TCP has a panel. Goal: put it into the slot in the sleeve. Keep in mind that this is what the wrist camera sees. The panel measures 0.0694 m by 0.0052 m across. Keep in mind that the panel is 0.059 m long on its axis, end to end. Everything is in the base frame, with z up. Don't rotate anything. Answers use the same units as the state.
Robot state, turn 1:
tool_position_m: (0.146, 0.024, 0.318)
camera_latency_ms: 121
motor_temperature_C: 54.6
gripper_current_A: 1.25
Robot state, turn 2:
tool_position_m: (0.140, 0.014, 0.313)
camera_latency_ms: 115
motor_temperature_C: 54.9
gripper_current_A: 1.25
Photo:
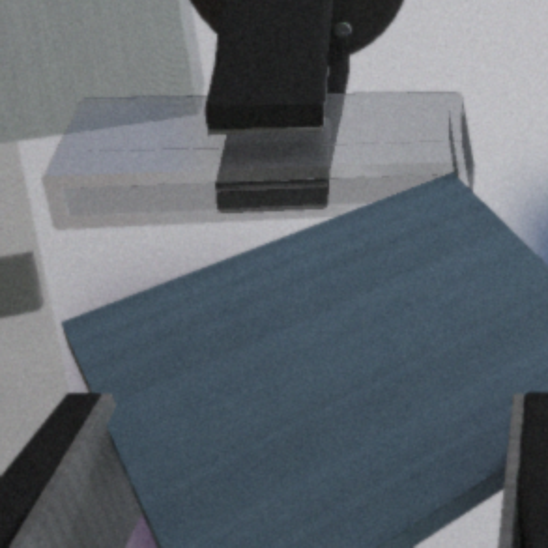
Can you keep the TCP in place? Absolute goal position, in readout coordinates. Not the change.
(0.140, 0.014, 0.313)
